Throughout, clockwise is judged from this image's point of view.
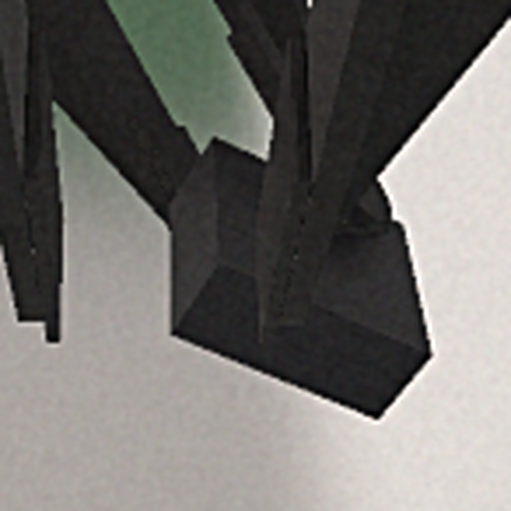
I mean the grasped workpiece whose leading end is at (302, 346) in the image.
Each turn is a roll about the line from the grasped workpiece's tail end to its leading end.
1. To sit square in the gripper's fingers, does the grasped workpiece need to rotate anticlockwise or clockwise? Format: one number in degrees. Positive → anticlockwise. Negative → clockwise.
-17.3
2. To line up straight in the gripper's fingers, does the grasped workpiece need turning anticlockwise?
no
